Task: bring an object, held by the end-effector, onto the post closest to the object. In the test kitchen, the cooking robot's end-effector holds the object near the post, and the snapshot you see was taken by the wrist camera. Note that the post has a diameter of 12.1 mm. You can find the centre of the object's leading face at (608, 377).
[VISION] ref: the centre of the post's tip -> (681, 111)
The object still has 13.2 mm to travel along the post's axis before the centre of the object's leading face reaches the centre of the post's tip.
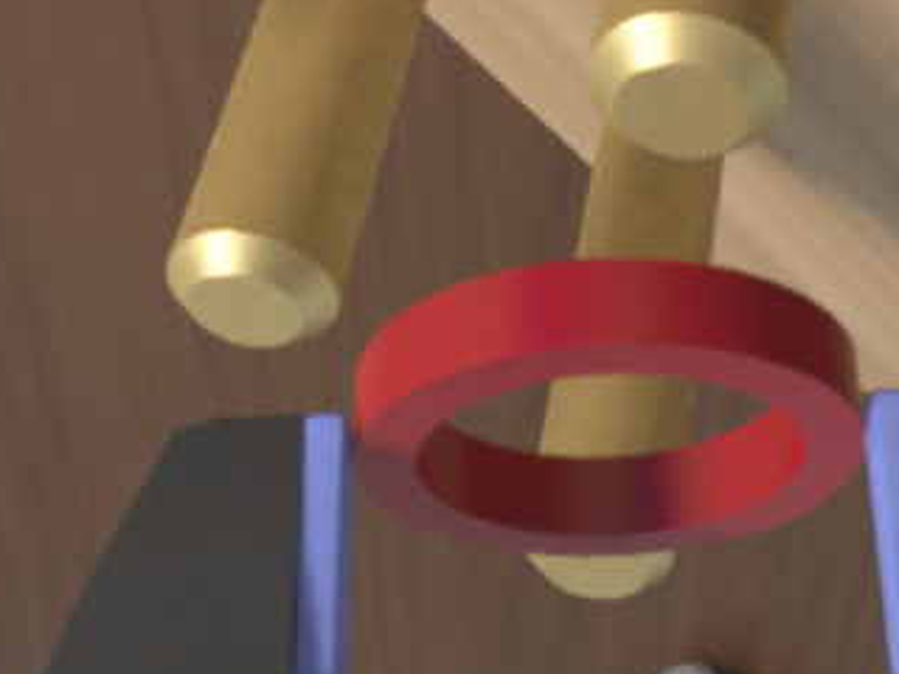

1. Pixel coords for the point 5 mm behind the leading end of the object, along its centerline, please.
(611, 457)
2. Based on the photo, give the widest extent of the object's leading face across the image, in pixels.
499 px
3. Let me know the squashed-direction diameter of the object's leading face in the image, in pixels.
223 px
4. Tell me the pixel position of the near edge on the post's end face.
(689, 64)
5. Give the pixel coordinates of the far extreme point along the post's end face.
(674, 157)
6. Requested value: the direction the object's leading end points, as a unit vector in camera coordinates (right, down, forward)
[-0.05, -0.85, 0.53]
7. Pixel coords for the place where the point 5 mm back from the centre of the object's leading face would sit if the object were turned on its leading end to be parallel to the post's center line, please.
(596, 449)
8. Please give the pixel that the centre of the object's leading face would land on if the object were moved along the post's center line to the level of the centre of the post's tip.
(636, 206)
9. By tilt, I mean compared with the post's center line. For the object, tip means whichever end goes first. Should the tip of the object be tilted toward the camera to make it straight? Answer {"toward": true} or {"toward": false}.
{"toward": false}
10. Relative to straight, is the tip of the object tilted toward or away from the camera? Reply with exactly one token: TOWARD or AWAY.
TOWARD
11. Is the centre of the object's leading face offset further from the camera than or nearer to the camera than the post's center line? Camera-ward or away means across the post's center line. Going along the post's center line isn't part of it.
Further
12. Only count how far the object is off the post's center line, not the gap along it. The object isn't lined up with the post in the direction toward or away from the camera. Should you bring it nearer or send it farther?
Nearer
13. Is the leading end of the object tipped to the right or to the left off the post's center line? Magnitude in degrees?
Left, 10°
